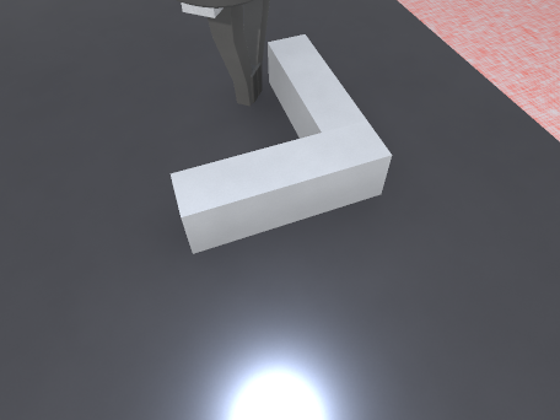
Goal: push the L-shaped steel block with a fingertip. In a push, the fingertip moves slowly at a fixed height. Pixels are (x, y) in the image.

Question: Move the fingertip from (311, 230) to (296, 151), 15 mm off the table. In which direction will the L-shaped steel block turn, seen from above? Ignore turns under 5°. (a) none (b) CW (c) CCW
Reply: a
